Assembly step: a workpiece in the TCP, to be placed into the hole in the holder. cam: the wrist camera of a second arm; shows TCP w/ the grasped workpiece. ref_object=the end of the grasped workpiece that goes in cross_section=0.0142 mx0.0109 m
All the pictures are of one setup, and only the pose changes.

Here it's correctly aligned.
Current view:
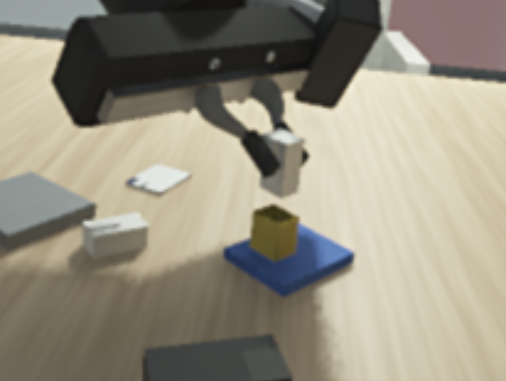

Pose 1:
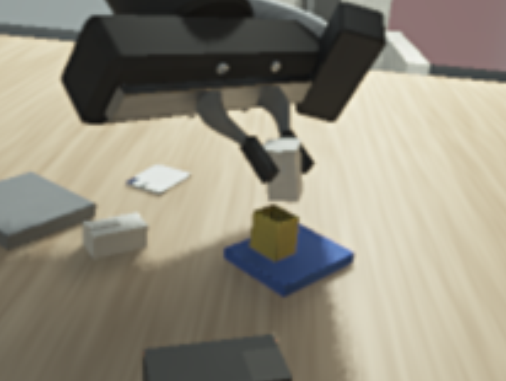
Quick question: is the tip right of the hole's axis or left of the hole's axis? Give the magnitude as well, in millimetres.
3.7 mm right

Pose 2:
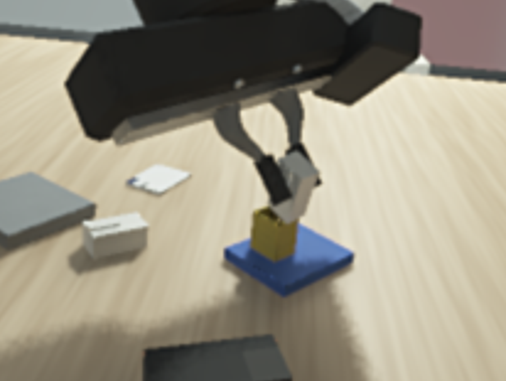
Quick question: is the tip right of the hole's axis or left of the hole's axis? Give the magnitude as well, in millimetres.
4.1 mm right

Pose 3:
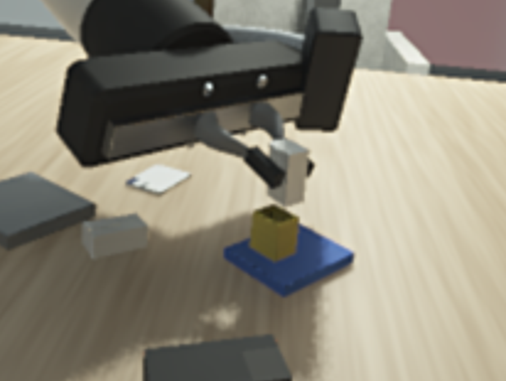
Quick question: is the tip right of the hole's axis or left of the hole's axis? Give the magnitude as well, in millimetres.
3.4 mm right

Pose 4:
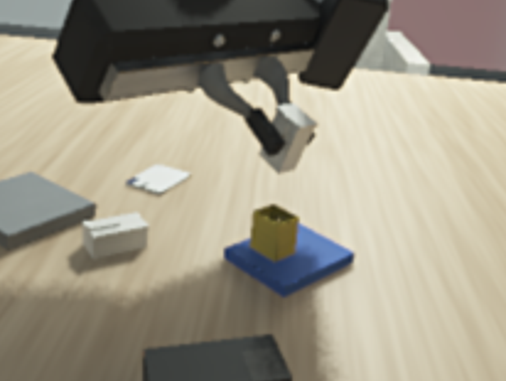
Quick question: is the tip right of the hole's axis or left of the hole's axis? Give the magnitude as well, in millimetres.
2.0 mm left

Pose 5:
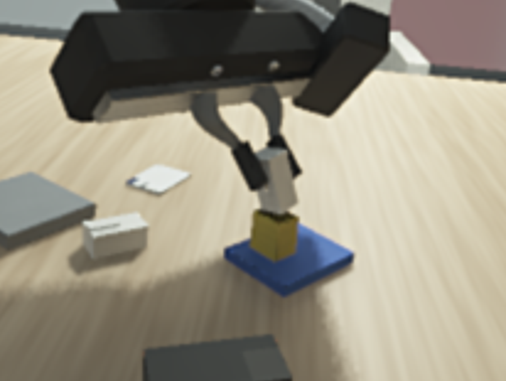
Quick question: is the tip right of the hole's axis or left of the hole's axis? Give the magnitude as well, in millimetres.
1.5 mm right
